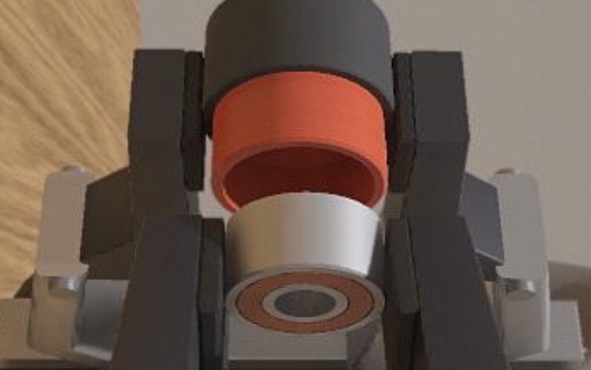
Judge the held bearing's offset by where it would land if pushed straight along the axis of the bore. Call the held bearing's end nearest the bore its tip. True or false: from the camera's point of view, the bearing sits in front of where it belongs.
True
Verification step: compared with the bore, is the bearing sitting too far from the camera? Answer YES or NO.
NO
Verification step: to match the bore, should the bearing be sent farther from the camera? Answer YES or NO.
YES
